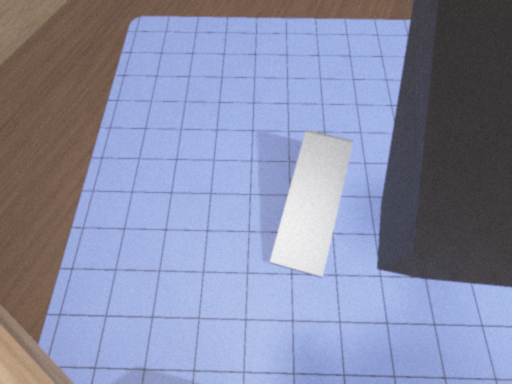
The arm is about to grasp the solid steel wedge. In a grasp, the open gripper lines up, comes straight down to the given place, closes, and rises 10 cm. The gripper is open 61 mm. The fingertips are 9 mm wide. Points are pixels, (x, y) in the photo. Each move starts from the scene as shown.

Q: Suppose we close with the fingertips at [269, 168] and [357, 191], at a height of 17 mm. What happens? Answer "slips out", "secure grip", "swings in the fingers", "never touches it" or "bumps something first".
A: never touches it

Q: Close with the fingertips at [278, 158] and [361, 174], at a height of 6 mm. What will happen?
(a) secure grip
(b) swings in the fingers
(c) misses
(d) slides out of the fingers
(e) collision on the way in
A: a

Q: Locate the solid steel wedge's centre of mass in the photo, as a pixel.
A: [316, 186]

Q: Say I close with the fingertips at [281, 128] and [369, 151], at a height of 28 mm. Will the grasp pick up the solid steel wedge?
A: No

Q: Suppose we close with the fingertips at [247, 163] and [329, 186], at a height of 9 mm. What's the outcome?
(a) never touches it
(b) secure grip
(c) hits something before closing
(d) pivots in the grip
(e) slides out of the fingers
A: c

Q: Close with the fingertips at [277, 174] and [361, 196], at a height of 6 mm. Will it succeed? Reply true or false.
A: true

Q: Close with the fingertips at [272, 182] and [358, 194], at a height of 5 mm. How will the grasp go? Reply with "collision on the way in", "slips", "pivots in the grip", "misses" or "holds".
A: holds

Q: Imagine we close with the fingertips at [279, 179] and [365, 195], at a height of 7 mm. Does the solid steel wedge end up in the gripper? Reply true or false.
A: true

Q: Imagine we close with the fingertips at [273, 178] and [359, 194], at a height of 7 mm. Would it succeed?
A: Yes

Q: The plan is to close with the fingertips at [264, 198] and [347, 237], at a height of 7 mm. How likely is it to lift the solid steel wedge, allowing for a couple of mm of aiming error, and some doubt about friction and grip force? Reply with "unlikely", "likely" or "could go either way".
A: could go either way

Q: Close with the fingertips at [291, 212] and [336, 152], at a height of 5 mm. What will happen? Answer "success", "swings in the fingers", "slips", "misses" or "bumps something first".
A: bumps something first
